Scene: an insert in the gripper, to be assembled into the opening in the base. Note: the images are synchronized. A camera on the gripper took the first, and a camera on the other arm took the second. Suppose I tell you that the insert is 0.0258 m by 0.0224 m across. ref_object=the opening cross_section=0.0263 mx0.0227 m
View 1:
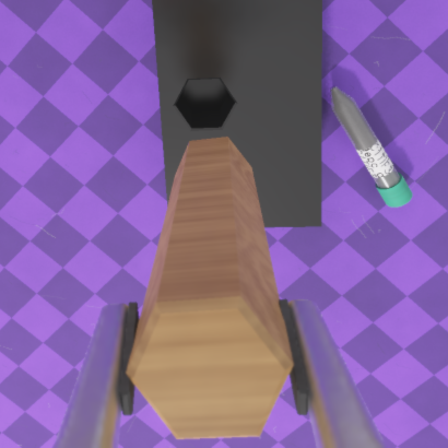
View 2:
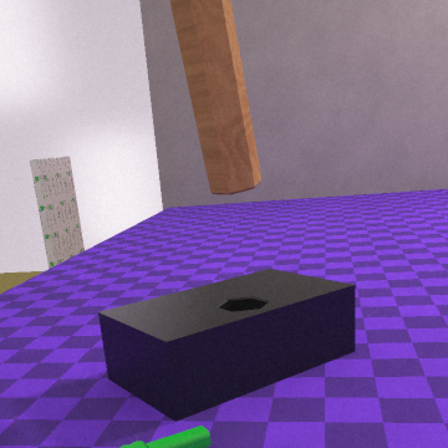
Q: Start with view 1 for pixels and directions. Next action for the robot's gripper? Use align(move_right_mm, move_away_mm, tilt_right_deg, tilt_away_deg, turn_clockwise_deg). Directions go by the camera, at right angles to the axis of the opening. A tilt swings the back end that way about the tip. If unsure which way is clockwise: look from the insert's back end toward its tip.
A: align(-1.7, -2.5, 2, 10, 5)
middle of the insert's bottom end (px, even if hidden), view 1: [213, 170]
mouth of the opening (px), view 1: [205, 104]
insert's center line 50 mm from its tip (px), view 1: [211, 230]
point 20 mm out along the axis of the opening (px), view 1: [205, 121]
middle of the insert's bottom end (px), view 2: [236, 188]
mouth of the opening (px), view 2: [242, 303]
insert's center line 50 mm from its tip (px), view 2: [215, 78]
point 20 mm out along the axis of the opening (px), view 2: [240, 265]
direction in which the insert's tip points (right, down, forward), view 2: [0.21, 0.88, 0.43]
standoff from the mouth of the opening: 57.3 mm
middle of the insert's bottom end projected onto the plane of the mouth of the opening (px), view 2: [244, 302]
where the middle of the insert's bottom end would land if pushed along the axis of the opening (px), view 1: [209, 109]
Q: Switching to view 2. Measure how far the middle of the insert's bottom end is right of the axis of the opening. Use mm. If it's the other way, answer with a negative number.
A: 1.0
